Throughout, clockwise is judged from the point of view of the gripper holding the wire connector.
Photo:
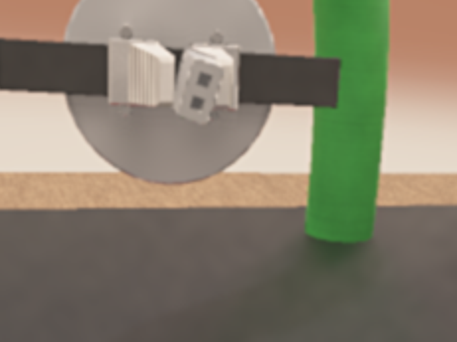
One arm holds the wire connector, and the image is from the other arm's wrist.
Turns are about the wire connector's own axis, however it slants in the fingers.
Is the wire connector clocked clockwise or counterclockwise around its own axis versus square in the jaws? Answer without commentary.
counterclockwise
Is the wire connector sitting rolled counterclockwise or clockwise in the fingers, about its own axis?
counterclockwise
